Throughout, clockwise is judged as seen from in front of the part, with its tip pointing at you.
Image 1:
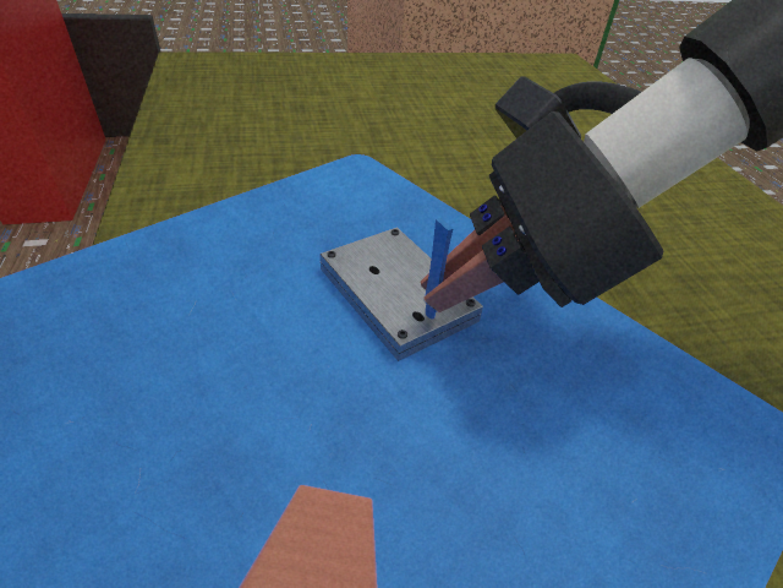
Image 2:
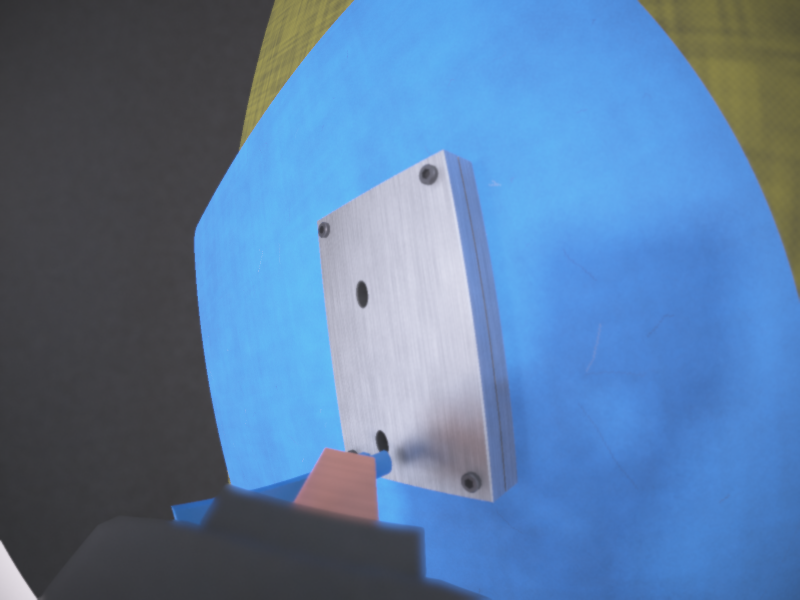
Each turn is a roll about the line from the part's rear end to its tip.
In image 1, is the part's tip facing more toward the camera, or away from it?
away
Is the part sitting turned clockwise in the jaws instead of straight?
yes
